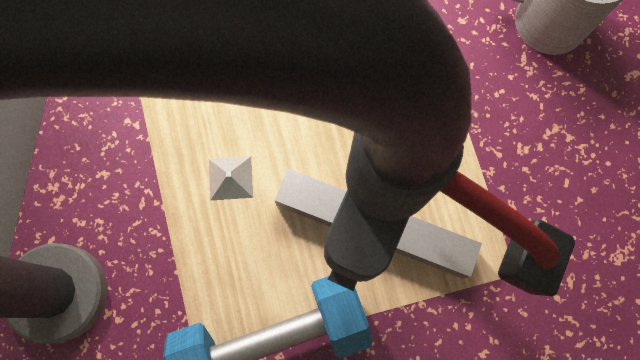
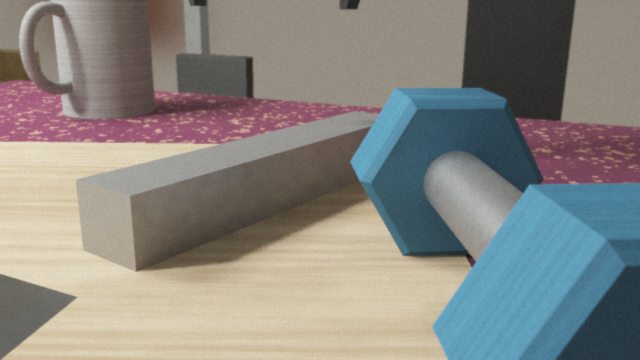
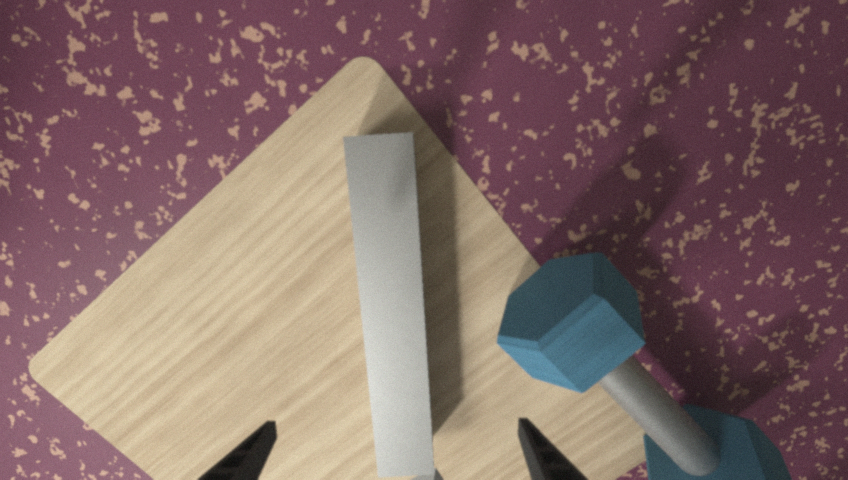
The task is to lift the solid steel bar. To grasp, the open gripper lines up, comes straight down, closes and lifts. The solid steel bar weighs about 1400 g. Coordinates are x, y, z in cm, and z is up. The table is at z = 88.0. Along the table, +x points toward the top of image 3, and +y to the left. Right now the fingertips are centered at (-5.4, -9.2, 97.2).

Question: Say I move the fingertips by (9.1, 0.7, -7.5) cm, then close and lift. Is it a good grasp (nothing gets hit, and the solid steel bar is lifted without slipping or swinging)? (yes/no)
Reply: no
